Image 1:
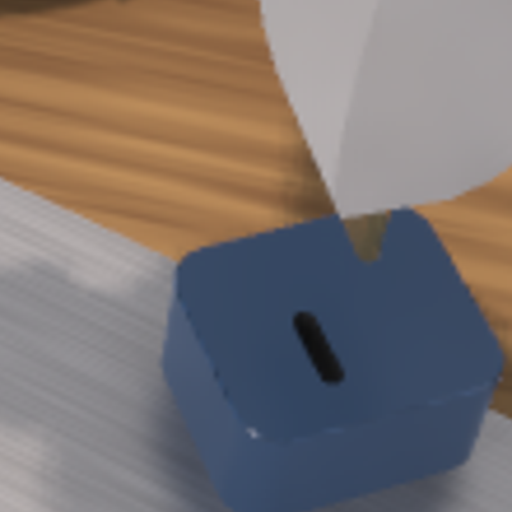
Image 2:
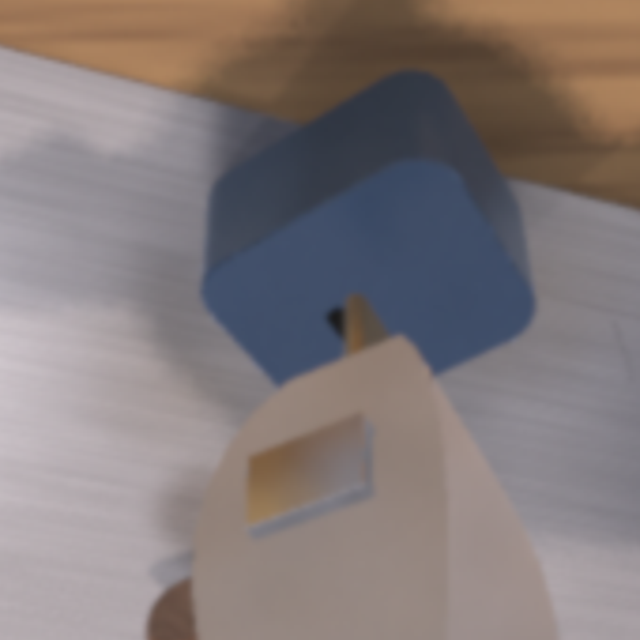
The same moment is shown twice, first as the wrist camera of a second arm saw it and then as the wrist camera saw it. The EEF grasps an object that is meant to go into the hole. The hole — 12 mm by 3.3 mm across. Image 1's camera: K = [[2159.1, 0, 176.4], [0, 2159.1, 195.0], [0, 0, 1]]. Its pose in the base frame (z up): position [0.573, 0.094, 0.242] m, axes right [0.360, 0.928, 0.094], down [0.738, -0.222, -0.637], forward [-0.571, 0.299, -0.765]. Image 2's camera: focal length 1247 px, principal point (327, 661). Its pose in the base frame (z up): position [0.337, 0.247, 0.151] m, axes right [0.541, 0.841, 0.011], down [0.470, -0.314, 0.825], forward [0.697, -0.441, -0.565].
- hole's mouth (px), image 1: (318, 347)
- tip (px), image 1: (356, 229)
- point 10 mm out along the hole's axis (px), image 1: (329, 301)
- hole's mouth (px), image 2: (355, 338)
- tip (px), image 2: (371, 325)
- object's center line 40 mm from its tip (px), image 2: (383, 582)
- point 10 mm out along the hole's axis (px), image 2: (357, 390)
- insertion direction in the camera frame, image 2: [-0.01, -0.82, 0.57]
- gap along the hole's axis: 11.0 mm
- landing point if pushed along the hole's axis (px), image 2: (368, 268)
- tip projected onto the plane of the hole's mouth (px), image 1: (343, 281)
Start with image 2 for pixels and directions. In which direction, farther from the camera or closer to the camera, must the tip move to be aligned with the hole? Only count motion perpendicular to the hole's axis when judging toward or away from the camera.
farther
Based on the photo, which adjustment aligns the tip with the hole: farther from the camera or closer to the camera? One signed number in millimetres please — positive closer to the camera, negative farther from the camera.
-11.5
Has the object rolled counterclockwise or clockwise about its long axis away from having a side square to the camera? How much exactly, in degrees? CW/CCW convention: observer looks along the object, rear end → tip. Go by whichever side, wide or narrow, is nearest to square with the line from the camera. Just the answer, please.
counterclockwise, 24.5 deg
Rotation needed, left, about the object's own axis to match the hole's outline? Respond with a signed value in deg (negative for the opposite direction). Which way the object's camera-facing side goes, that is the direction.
+4.5
